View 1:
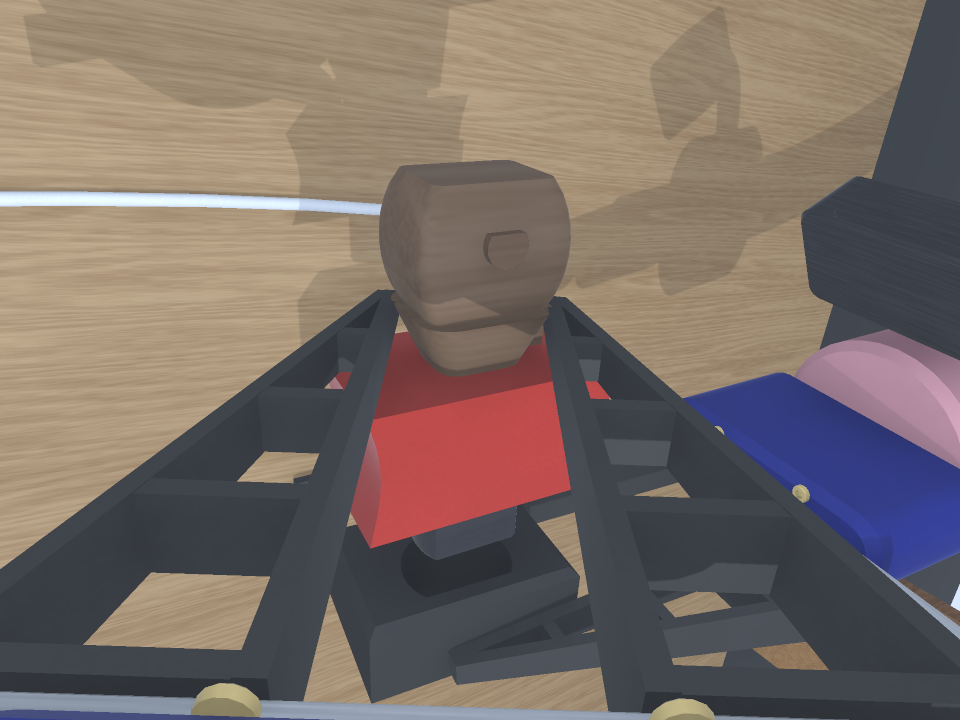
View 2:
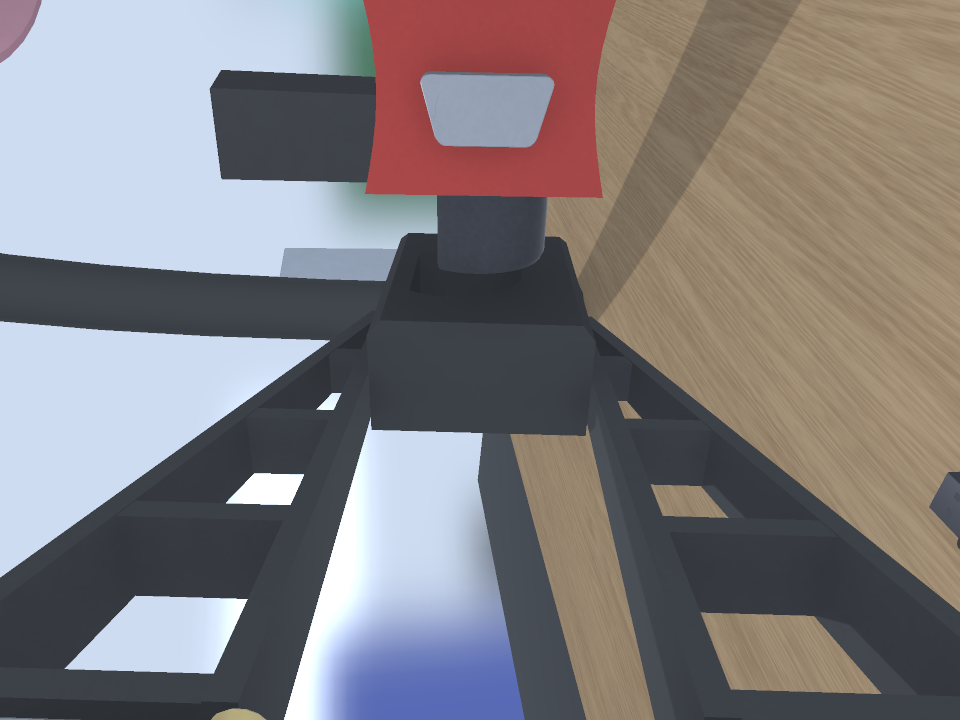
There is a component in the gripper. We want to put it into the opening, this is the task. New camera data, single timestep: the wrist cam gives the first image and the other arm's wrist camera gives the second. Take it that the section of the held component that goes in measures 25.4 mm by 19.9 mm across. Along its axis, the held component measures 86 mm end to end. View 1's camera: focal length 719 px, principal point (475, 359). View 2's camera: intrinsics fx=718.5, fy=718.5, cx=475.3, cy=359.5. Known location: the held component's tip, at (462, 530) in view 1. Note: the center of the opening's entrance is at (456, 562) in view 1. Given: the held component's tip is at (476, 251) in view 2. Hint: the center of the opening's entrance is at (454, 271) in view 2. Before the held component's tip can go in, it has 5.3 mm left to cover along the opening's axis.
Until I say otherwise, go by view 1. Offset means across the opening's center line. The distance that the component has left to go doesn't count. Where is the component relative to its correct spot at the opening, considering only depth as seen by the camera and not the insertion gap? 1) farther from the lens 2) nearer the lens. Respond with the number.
1

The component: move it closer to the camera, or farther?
Closer

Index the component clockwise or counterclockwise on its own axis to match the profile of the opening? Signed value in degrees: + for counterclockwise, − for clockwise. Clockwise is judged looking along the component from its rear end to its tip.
-2

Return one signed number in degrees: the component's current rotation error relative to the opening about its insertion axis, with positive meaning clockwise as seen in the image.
-2
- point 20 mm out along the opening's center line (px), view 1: (458, 494)
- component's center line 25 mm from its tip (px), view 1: (465, 443)
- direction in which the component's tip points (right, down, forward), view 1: [-0.04, 0.90, 0.44]
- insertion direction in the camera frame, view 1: [-0.04, 0.90, 0.44]
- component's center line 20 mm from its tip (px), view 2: (479, 143)
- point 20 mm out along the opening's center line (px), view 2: (455, 168)
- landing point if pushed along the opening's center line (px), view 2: (476, 277)
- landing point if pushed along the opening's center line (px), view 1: (461, 548)

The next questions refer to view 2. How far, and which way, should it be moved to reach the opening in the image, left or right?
4.2 mm left

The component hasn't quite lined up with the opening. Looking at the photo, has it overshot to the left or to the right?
It has overshot to the right.
